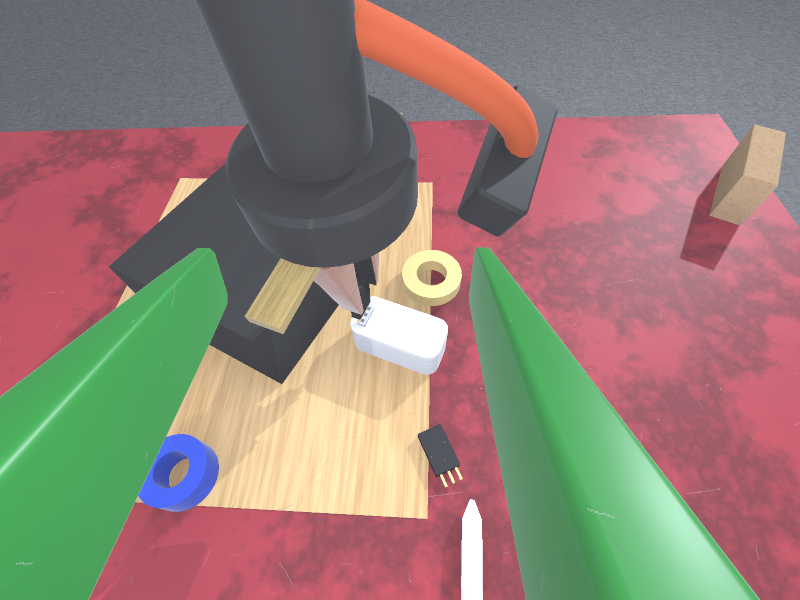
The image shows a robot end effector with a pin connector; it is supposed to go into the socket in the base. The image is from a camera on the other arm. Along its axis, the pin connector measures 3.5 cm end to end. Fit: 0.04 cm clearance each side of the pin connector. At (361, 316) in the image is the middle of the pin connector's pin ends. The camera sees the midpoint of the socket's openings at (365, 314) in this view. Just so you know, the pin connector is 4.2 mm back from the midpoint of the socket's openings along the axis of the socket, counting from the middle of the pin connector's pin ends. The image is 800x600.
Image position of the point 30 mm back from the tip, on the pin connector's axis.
(359, 287)

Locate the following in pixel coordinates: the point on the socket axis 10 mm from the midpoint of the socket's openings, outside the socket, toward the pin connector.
(364, 306)

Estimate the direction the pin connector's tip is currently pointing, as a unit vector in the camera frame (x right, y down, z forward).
[-0.02, 0.62, 0.78]

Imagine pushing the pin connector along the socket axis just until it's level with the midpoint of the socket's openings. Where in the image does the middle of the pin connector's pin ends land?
(362, 319)

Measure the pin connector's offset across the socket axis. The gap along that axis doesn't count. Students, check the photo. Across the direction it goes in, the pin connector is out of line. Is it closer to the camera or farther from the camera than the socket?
Closer

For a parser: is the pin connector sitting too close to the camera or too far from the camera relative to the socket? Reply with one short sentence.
It is too close to the camera.

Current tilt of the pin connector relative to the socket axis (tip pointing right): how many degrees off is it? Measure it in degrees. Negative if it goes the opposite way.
-3.5

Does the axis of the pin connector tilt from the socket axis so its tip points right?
no

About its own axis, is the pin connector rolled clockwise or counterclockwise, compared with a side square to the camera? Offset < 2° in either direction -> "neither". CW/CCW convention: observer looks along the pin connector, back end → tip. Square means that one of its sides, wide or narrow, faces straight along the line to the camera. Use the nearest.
clockwise

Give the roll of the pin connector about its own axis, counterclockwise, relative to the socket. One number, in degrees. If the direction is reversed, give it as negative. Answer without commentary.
1.1

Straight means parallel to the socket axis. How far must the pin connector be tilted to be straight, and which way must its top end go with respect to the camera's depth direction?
5.1 degrees, top end toward the camera

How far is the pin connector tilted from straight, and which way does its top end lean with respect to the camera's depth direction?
5.1 degrees, top end away from the camera
